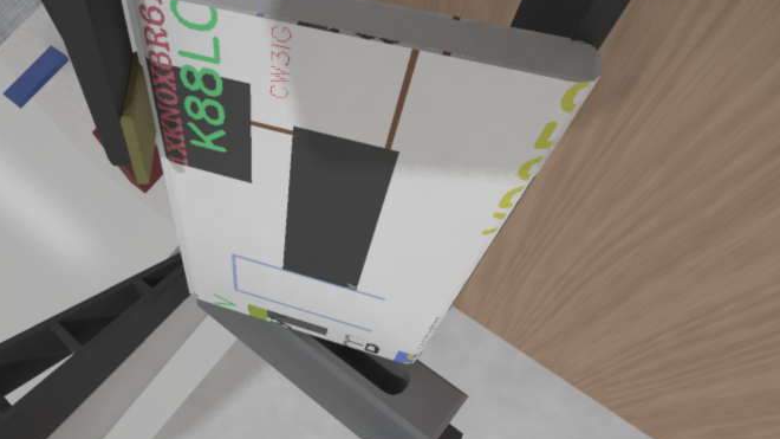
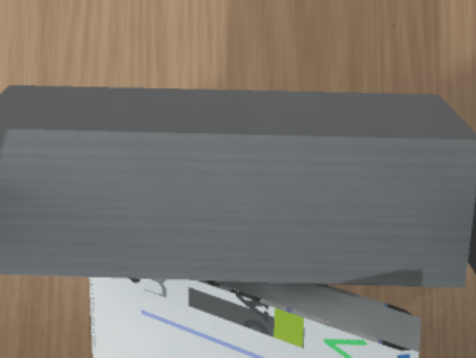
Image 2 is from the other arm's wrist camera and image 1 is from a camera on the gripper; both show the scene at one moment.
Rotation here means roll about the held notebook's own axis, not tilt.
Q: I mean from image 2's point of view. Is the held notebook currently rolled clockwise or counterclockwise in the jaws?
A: counterclockwise
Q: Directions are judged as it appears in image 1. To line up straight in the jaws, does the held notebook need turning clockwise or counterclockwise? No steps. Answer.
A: counterclockwise
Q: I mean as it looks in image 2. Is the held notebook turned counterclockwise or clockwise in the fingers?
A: counterclockwise
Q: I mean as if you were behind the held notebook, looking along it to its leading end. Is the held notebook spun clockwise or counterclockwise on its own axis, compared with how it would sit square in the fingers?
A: clockwise
